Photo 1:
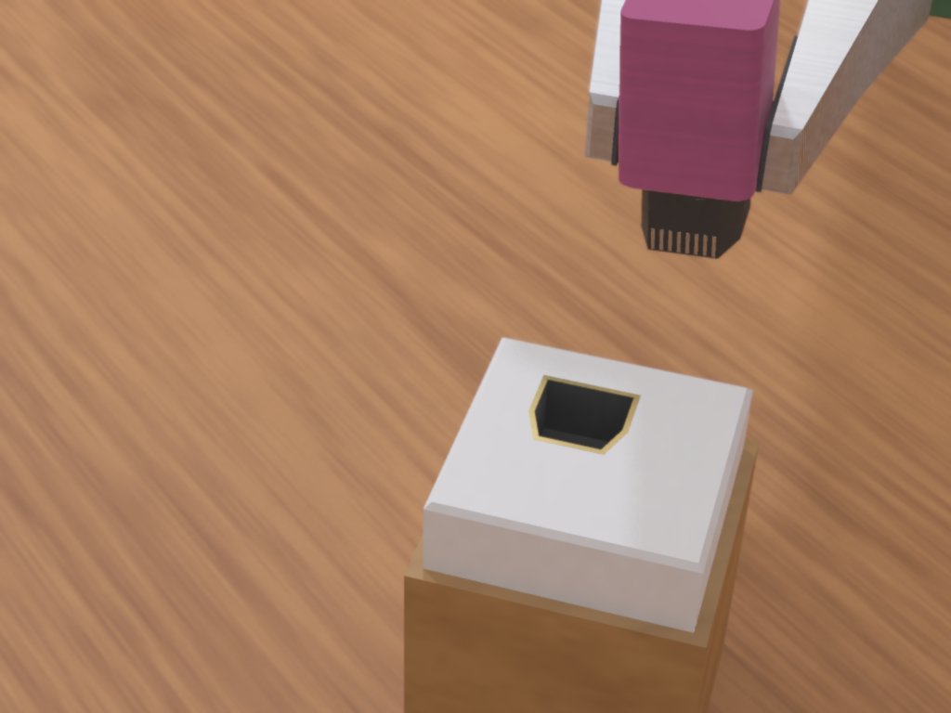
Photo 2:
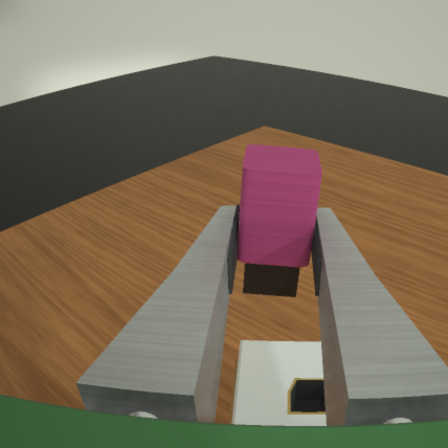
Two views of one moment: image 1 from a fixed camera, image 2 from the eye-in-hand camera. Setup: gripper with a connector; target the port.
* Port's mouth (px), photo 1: [580, 415]
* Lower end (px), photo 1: [692, 228]
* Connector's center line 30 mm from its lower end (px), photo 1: [699, 47]
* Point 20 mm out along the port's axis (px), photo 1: [588, 322]
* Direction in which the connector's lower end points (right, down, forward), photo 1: [0.04, 0.78, 0.62]
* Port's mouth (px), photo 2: [312, 395]
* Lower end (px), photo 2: [269, 281]
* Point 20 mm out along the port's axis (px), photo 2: [317, 355]
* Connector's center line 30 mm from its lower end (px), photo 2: [279, 187]
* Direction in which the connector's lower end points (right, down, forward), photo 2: [-0.08, 0.90, 0.42]
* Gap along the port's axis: 45 mm
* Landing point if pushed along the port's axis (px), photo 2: [267, 384]
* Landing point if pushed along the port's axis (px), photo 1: [663, 454]
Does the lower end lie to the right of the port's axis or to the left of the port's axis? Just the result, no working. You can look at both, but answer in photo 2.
Left
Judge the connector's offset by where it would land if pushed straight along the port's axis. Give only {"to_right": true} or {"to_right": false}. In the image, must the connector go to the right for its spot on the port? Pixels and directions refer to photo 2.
{"to_right": true}
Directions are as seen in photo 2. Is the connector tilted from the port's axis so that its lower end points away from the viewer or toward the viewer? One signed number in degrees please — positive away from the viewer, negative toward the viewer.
-0.4
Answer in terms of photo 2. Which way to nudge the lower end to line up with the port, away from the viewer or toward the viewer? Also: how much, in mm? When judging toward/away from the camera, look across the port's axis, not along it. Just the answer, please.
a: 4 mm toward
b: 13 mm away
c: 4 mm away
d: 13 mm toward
a
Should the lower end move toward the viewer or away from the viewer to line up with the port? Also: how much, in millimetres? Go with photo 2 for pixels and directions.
Toward, 4 mm
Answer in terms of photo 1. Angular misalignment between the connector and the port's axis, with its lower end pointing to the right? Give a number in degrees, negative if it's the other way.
+4.0
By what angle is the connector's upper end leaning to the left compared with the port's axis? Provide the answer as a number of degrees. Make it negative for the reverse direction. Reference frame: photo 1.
+4.0
